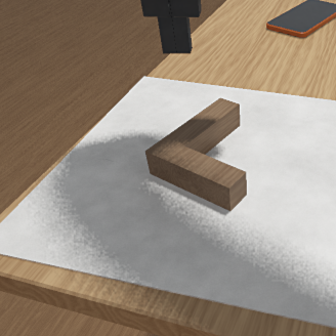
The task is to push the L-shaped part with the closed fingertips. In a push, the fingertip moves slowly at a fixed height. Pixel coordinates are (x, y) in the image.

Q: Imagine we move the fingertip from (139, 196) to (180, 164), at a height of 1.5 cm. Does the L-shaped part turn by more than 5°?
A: No
